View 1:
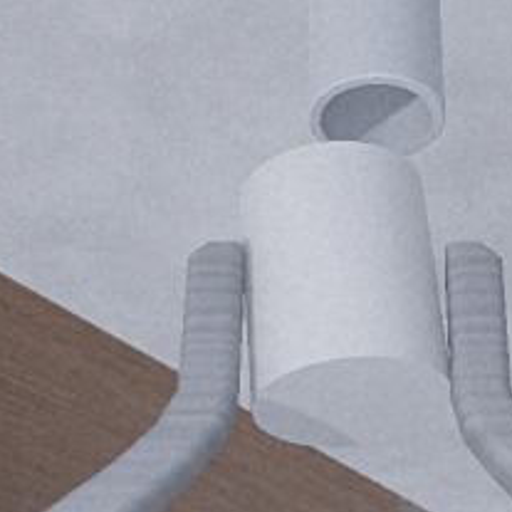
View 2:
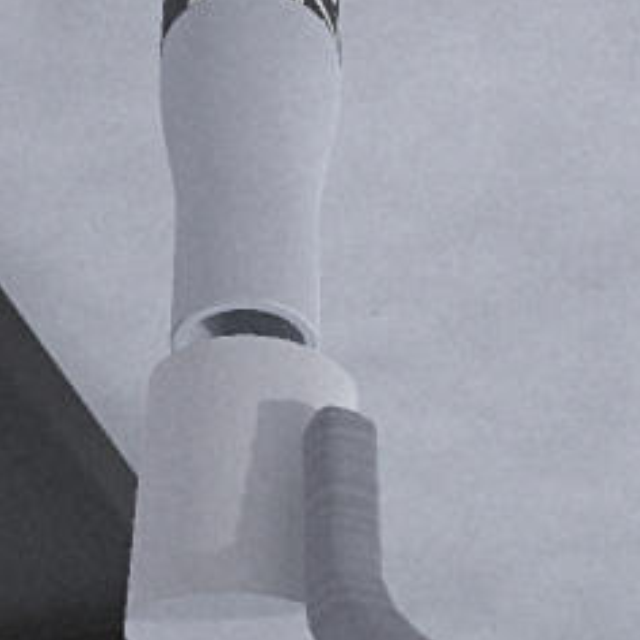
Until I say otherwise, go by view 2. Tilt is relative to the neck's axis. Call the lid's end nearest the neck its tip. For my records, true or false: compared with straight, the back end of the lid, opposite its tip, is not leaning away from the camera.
False
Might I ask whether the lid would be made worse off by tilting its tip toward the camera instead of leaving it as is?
Yes
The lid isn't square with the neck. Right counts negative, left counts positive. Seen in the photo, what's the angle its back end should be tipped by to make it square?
-2°
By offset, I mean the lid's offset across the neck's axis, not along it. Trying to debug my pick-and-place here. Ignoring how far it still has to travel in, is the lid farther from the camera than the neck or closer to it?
Closer
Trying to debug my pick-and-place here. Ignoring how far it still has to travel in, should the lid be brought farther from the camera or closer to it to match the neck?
Farther
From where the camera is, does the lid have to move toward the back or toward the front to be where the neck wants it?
back
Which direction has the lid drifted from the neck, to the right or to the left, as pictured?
It has drifted to the right.
